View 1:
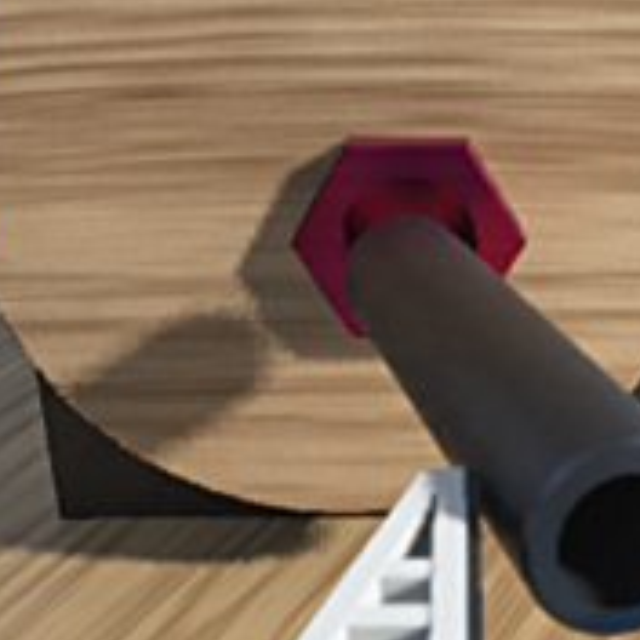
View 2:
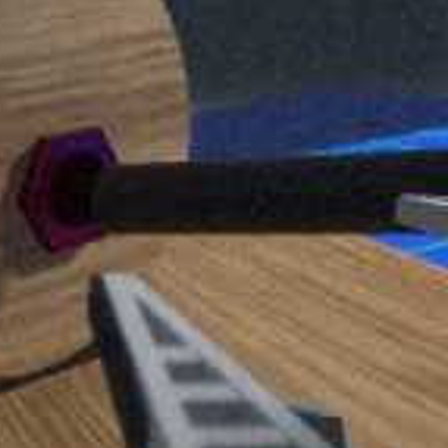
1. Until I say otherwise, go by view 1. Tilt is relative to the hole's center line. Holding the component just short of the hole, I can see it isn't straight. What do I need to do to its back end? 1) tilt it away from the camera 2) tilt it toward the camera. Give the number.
1
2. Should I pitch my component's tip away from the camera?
No.
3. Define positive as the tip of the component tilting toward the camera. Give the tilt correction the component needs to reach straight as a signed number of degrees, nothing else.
8
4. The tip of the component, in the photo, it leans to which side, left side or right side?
left
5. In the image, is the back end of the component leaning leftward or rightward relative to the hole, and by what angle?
Rightward, 13°
